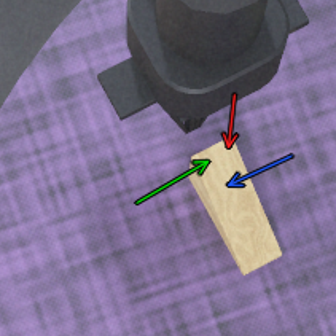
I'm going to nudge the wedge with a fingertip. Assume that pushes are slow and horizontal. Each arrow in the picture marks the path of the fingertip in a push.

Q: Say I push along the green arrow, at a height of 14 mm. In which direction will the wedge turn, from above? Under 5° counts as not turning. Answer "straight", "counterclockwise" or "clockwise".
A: clockwise
